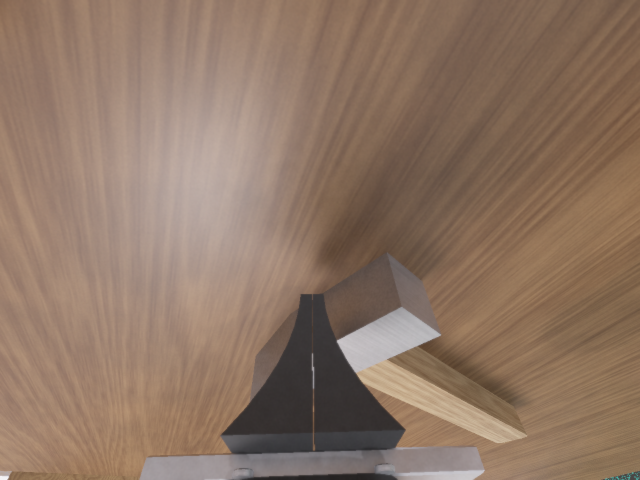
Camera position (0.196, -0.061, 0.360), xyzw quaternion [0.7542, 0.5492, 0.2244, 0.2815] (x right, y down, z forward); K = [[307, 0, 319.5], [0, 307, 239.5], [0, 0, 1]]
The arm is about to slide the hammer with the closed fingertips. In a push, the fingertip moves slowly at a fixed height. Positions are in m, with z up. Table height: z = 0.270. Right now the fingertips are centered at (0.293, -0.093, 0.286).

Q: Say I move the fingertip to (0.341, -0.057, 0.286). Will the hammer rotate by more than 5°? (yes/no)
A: yes

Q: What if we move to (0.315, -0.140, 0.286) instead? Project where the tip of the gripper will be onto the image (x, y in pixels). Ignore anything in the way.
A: (232, 350)

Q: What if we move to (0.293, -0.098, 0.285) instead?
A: (299, 305)

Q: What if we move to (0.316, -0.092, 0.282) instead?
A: (328, 325)

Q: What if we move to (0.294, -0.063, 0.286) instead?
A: (384, 289)
